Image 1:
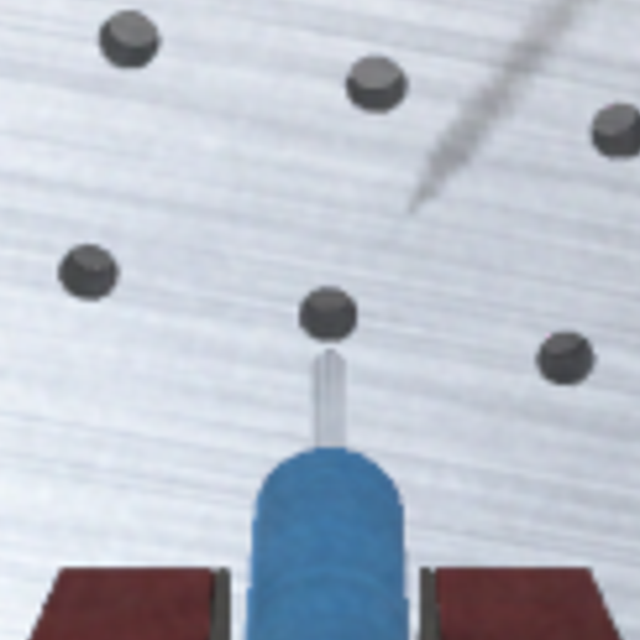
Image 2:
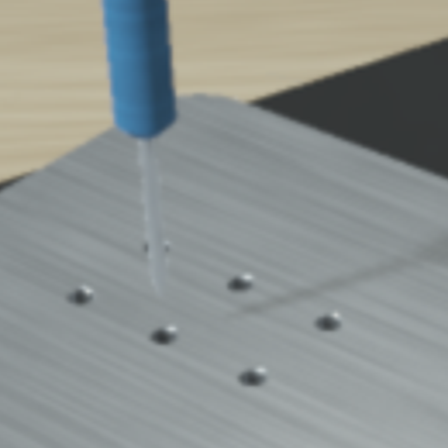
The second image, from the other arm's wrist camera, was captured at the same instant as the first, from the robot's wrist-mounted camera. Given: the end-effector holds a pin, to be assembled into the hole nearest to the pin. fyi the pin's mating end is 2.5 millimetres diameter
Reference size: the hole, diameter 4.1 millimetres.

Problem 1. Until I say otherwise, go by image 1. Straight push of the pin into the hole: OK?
Yes. It's lined up and straight, so push it straight in.
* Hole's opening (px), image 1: (328, 315)
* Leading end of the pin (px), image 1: (330, 349)
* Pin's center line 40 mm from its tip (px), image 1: (327, 591)
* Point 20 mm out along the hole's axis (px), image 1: (329, 415)
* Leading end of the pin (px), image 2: (160, 295)
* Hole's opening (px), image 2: (164, 335)
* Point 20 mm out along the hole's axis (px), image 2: (154, 220)
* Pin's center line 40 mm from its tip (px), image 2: (139, 47)
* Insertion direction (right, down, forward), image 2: [0.03, 0.80, 0.59]
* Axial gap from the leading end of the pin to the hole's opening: 7.1 mm
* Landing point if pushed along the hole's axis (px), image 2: (164, 336)
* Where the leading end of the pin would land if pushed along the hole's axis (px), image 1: (329, 316)
